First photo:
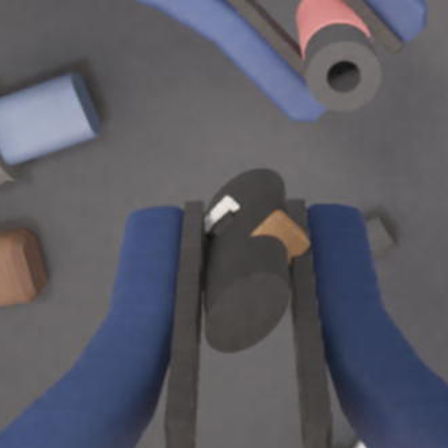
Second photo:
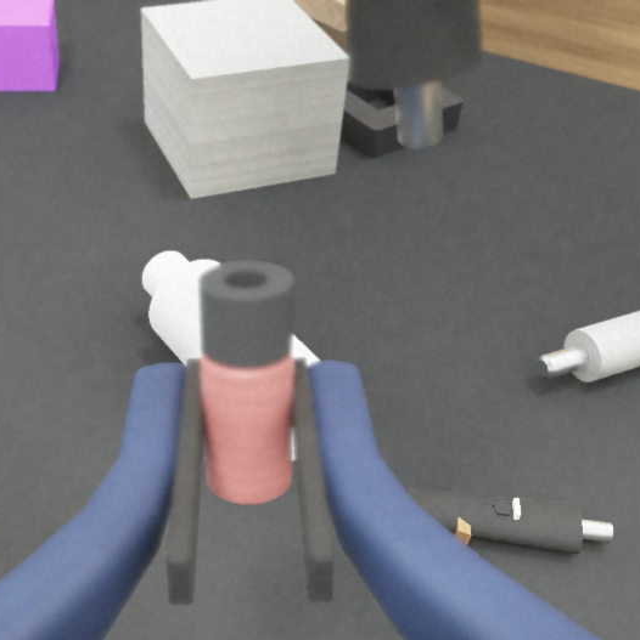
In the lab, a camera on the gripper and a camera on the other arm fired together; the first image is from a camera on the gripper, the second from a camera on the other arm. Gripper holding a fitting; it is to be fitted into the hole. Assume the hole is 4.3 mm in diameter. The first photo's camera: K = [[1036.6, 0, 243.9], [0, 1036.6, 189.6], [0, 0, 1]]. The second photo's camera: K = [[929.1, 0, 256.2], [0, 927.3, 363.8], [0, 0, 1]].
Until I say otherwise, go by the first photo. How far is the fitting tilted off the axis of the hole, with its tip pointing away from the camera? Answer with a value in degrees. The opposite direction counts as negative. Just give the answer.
14
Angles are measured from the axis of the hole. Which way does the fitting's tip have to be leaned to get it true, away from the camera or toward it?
Toward
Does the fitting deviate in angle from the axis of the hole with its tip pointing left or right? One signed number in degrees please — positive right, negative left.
-2
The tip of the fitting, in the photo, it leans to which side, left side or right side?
left
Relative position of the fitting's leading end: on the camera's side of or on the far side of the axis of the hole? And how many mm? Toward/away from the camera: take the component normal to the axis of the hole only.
7 mm to the far side
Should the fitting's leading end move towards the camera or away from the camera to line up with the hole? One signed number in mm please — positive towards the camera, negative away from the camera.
7
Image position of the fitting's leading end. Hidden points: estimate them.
(243, 195)
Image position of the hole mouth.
(343, 76)
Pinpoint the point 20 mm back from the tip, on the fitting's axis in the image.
(244, 244)
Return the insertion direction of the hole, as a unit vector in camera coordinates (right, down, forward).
[-0.01, -0.46, 0.89]
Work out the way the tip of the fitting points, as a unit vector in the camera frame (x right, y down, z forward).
[-0.01, -0.24, 0.97]
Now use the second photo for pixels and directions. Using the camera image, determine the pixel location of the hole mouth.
(245, 279)
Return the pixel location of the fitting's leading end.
(420, 138)
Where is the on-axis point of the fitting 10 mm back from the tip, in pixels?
(413, 23)
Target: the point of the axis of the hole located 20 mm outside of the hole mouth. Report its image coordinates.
(242, 63)
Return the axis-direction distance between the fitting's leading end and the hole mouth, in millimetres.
14
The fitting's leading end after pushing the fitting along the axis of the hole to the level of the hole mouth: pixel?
(409, 285)
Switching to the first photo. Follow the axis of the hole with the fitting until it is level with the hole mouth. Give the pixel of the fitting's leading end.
(242, 143)
